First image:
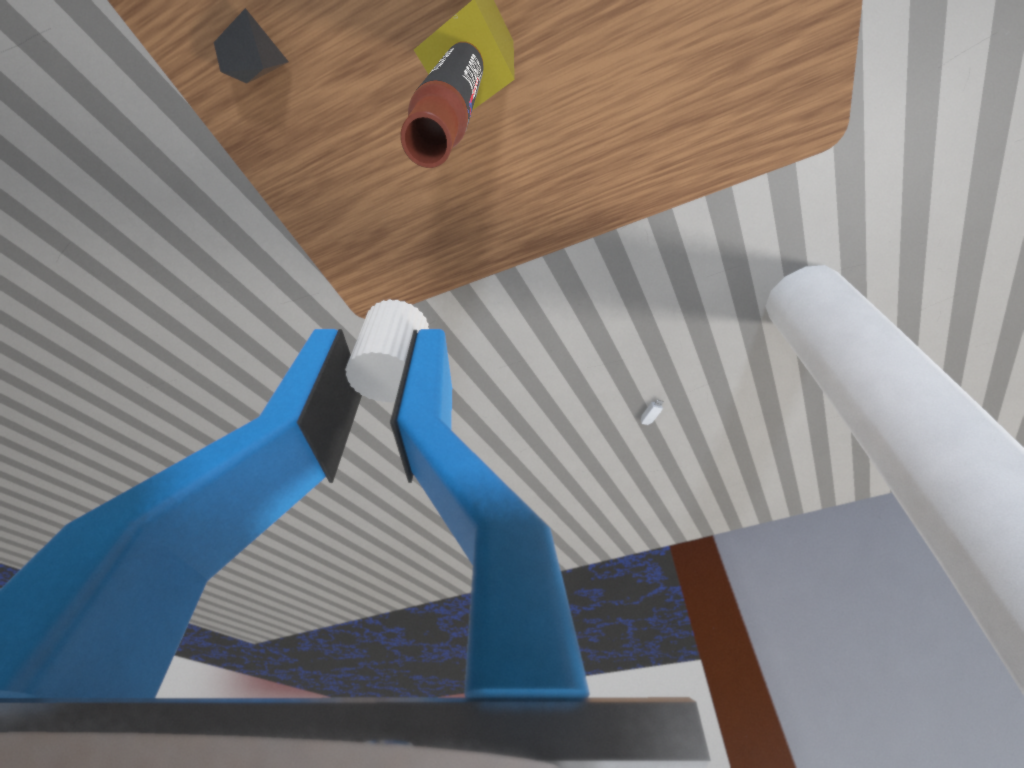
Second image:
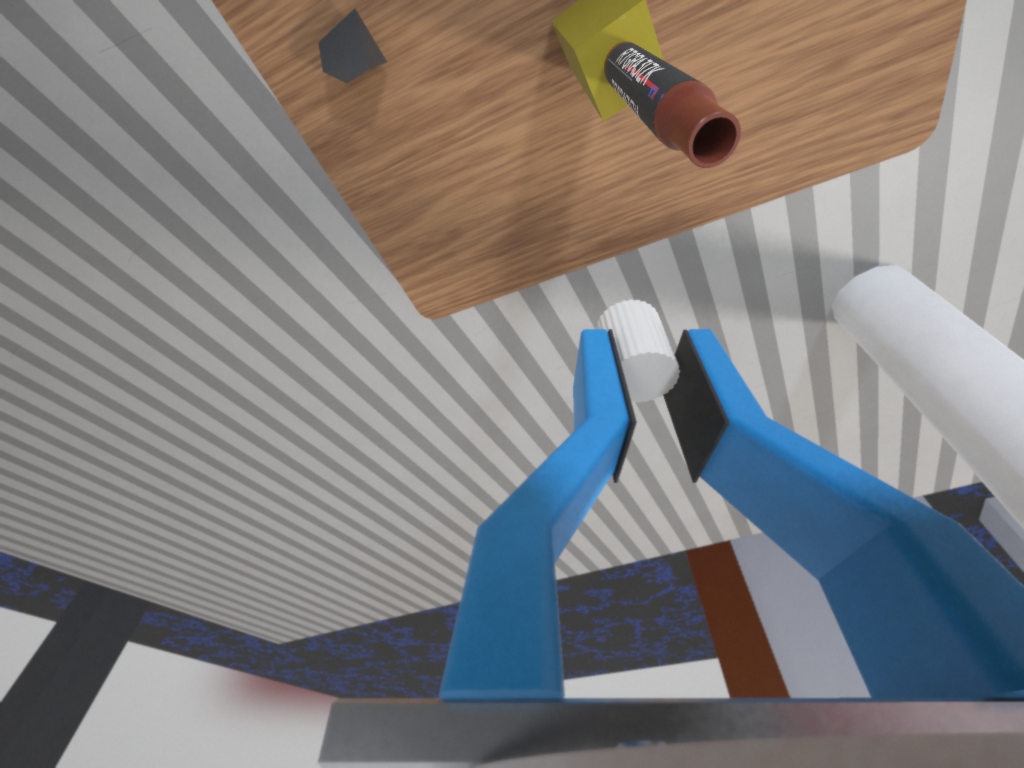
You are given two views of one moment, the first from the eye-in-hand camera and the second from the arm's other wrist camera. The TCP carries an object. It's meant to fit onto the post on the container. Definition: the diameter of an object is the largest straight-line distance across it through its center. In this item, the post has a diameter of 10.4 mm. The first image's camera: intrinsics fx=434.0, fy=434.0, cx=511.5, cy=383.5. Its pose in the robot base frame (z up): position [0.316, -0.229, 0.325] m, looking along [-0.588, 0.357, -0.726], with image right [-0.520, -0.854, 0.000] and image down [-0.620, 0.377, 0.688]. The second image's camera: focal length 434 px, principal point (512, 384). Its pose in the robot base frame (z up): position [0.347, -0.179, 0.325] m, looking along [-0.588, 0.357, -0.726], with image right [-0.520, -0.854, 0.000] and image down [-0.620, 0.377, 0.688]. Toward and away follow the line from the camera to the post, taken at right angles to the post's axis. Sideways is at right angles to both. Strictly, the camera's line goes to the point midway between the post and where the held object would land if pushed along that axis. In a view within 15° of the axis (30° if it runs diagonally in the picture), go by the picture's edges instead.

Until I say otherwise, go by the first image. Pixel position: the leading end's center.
(397, 325)

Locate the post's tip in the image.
(426, 141)

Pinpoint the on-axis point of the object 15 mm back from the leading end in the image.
(385, 365)

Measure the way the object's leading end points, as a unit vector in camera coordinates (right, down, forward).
[0.00, -0.71, 0.71]

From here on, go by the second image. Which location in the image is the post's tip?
(714, 141)

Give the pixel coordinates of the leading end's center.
(627, 325)

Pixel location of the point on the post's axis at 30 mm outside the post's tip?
(780, 196)

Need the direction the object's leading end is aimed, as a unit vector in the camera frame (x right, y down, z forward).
[0.00, -0.71, 0.71]

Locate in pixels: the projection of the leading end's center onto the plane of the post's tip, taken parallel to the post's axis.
(621, 309)

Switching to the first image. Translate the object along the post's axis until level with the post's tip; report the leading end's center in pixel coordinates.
(403, 309)

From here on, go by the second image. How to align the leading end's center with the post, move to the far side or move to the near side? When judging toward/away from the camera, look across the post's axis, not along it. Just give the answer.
near side

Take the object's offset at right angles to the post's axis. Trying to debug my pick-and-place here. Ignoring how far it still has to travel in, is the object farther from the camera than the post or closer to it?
Farther

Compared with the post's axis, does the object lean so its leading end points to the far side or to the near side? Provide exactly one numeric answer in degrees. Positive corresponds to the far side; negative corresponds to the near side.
-1

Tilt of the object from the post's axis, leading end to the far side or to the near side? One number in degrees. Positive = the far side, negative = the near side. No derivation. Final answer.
-1
